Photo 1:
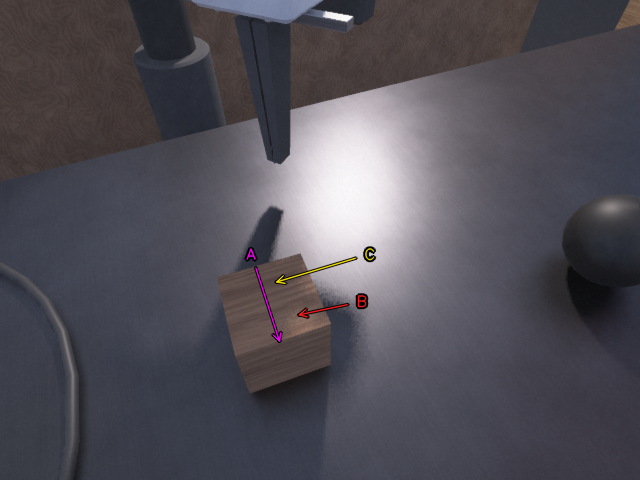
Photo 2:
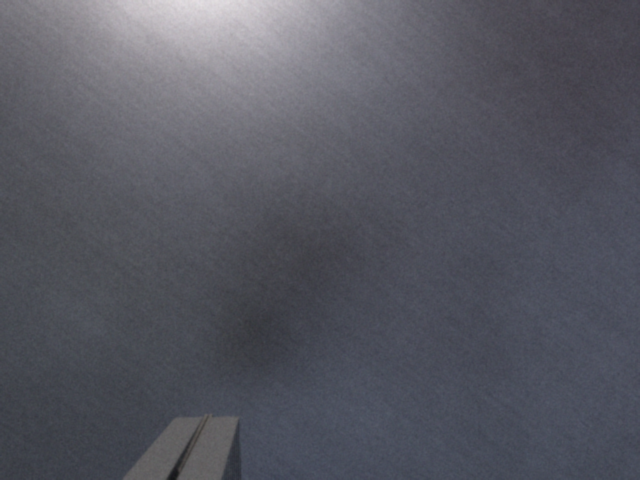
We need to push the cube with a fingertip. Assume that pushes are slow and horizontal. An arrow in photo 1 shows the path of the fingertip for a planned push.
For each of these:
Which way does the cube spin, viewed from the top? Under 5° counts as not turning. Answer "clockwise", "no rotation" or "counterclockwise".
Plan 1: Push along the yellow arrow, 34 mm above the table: counterclockwise
